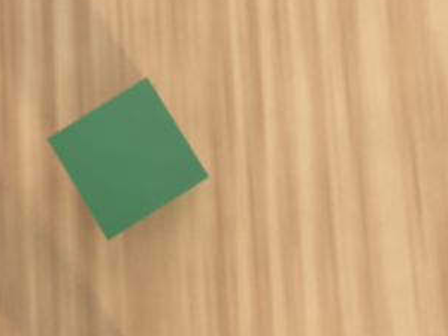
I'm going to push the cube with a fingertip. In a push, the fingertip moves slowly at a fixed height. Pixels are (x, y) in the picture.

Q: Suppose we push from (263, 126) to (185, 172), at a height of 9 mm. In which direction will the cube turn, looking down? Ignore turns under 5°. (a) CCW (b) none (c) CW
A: c
